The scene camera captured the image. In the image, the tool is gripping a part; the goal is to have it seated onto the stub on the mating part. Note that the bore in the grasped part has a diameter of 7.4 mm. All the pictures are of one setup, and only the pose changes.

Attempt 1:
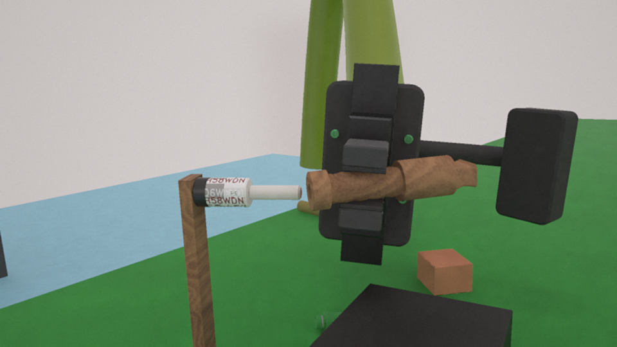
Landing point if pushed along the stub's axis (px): [300, 191]

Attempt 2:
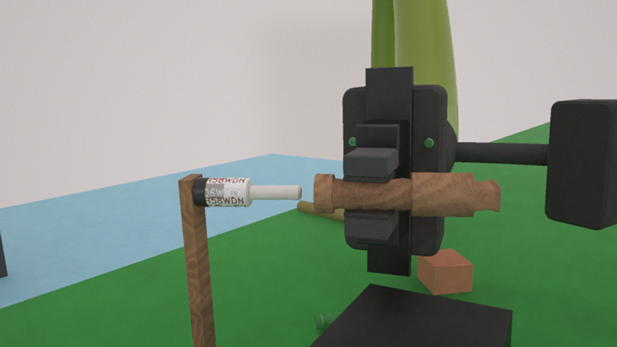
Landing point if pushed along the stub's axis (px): [300, 193]

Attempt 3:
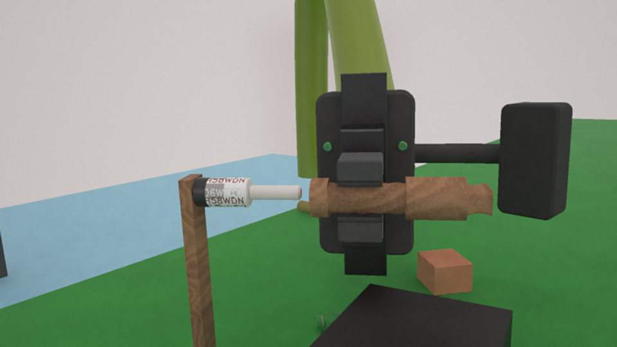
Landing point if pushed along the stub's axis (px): [301, 197]

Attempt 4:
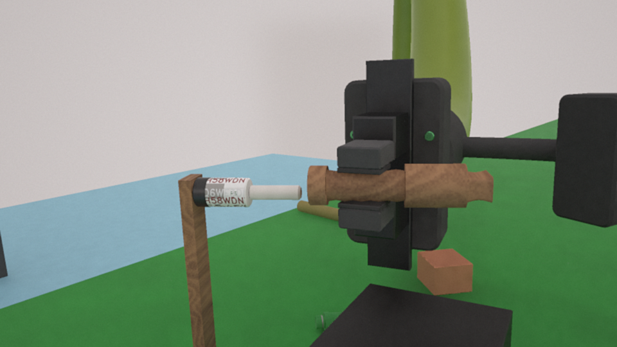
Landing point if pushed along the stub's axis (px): [300, 185]

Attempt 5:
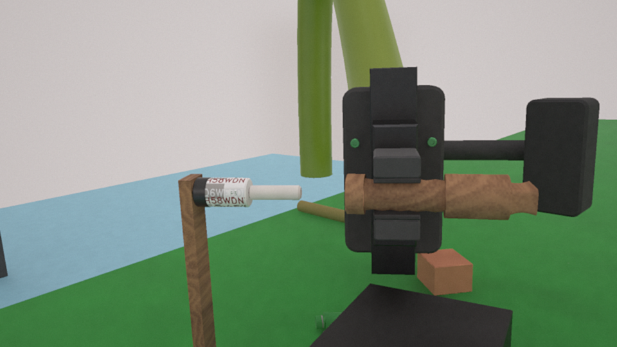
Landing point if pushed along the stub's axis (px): [300, 193]

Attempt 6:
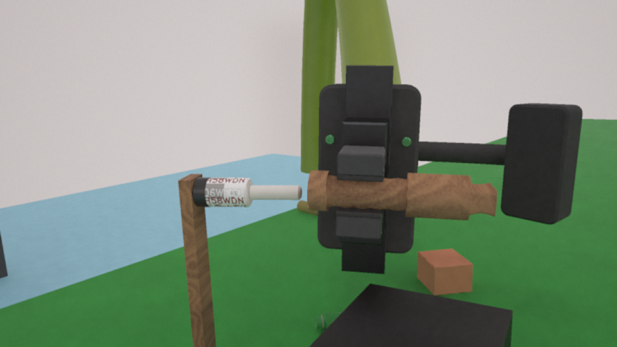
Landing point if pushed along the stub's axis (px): [299, 190]

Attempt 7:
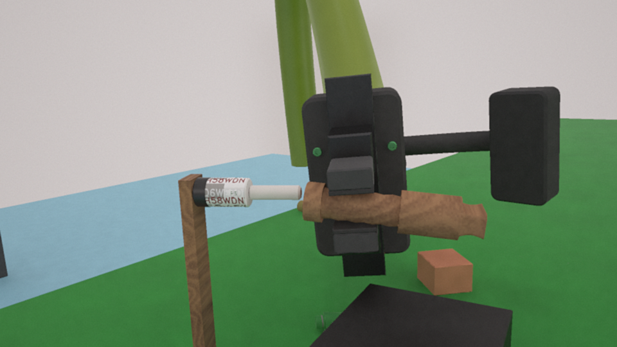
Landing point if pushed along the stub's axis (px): [300, 200]

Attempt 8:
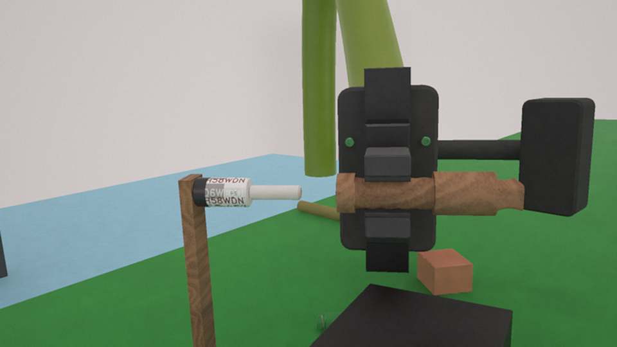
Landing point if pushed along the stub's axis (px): [301, 192]
